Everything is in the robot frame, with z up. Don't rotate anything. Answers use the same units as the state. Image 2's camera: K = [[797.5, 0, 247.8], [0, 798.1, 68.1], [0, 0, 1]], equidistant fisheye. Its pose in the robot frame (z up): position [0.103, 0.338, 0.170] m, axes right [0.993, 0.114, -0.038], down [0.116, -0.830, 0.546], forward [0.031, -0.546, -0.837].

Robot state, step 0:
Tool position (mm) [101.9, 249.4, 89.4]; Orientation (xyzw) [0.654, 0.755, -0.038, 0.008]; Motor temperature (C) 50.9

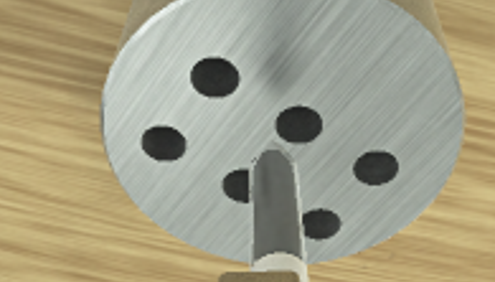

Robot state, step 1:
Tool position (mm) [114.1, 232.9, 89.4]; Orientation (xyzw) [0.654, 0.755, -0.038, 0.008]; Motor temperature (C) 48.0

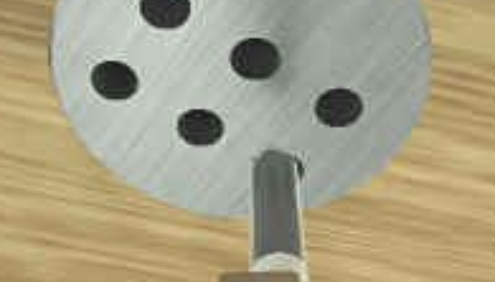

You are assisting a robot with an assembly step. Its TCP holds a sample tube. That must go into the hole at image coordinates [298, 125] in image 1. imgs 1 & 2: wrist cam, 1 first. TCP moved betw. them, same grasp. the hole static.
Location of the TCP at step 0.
[101.9, 249.4, 89.4]

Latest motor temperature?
48.0 C
